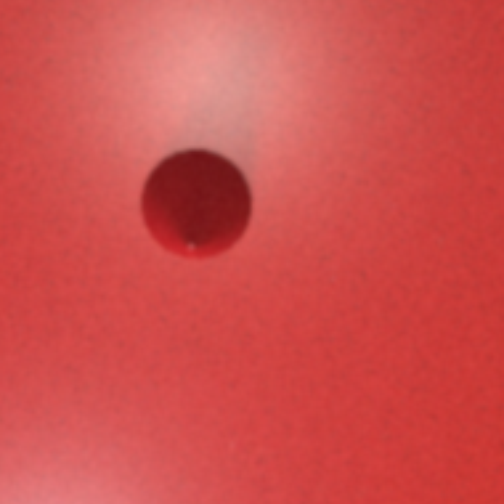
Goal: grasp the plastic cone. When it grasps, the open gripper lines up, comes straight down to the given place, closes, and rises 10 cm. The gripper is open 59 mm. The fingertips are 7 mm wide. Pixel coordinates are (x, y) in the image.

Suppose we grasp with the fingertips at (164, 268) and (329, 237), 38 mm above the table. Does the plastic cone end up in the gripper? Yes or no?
No
